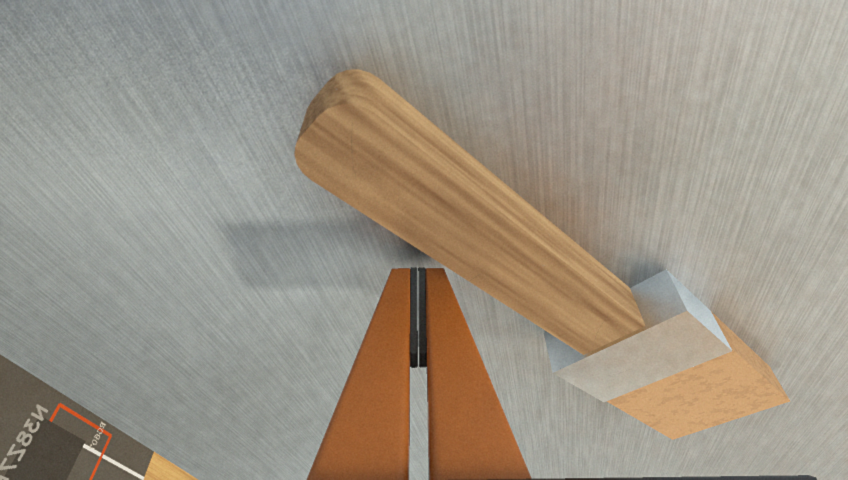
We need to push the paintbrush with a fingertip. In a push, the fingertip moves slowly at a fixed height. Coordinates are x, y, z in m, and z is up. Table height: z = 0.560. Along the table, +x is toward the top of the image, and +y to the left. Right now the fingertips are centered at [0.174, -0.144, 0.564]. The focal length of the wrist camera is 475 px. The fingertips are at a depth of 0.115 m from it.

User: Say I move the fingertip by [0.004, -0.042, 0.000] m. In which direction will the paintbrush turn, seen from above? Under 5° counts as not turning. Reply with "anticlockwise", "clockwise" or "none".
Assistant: clockwise

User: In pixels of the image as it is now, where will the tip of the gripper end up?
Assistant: [596, 263]

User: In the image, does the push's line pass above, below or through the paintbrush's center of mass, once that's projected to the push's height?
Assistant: Above it

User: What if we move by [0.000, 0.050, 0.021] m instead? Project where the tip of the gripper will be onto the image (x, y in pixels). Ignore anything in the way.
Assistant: [181, 352]

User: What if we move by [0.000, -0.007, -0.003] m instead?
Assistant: [446, 264]
